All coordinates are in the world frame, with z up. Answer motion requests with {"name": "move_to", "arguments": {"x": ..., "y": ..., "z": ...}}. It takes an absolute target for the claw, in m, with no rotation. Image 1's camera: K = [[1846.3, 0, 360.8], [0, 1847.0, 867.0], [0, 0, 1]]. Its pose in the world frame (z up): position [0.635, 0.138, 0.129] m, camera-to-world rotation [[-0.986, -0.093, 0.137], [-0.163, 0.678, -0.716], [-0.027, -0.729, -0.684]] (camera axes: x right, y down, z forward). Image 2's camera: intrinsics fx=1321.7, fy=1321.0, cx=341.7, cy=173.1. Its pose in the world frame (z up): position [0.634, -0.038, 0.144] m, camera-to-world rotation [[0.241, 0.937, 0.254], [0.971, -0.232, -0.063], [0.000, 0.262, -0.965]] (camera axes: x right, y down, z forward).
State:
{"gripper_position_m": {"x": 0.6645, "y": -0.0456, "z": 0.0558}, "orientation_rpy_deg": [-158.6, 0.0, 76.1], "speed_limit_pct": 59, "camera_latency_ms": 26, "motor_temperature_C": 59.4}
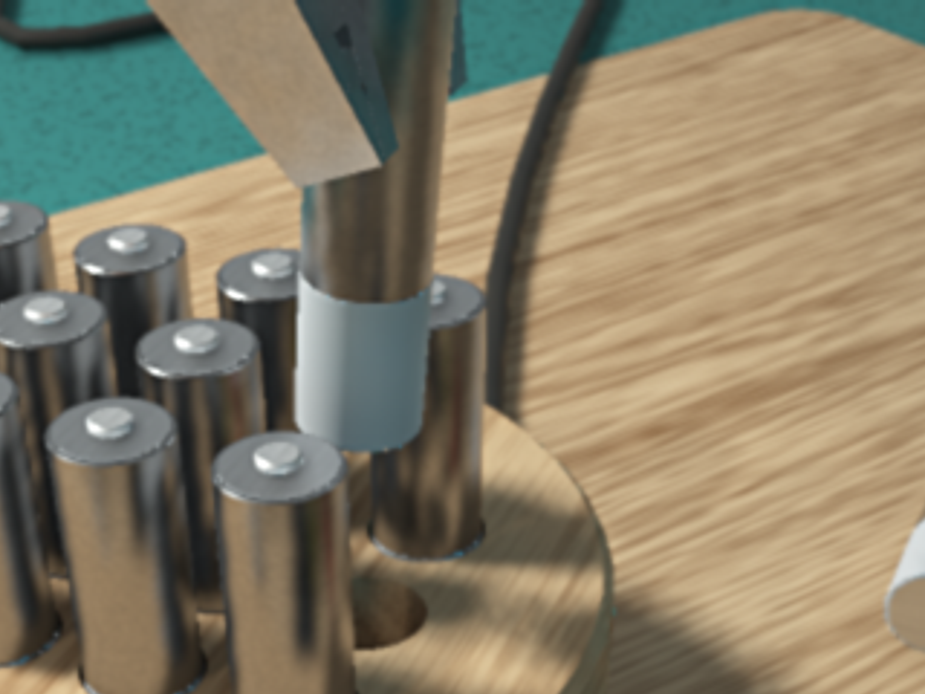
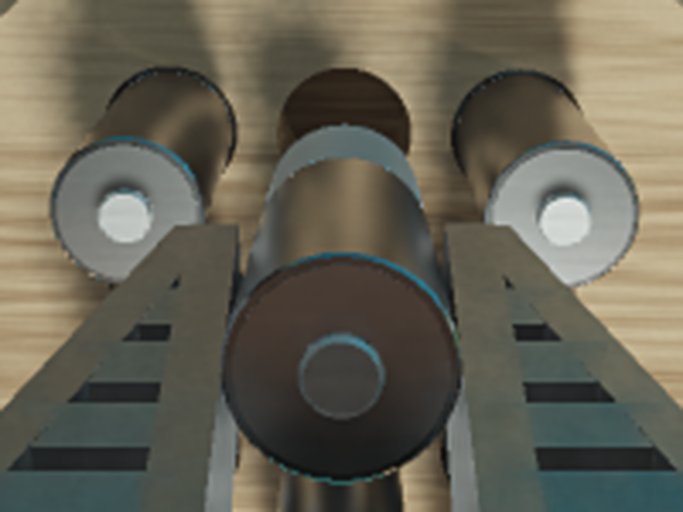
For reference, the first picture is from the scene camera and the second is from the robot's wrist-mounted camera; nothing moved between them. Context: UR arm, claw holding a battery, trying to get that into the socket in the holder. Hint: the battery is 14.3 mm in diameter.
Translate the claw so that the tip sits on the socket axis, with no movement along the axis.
{"name": "move_to", "arguments": {"x": 0.6645, "y": -0.0456, "z": 0.0558}}
